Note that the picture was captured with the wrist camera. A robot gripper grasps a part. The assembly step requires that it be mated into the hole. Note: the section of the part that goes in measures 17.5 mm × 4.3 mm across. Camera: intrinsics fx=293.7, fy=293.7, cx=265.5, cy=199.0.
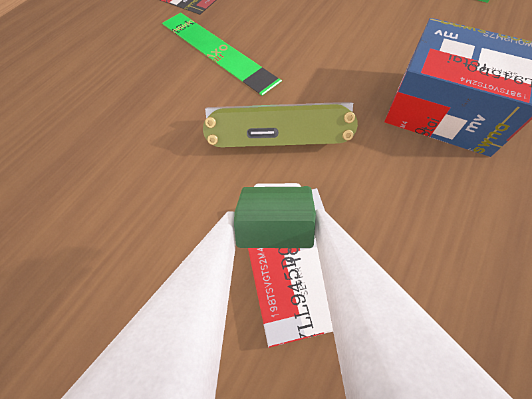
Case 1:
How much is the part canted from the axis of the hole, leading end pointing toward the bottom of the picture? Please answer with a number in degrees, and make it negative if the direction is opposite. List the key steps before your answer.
Leading end at [277, 188]
30 mm back along its center line: [274, 232]
If it were straight, that would be at [279, 232]
The difference has a component of 0.2 px toward the bottom of the picture
At about 3.0 px/mm, that's 0.2 / 3.0 = 0.1 mm
Its rear end leans asin(0.1 / 30) = 0° that way
So: 0
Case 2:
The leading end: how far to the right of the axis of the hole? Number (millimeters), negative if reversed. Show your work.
Leading end at [277, 188], hole at [262, 133]
Gap along the axis ≈ 77.5 mm
Pushed straight in, it lands at [274, 135]
Its miss has a component of 12.2 px right
Scale that way ≈ 1.65 px/mm
Offset = 12.2 / 1.65 = 7.4 mm
So: 7.4
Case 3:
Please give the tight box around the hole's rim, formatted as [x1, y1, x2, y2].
[247, 128, 277, 137]
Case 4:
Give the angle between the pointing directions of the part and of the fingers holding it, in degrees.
8 degrees
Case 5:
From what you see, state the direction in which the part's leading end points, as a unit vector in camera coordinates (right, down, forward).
[0.06, -0.45, 0.89]
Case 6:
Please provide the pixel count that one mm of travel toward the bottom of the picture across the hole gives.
1.6
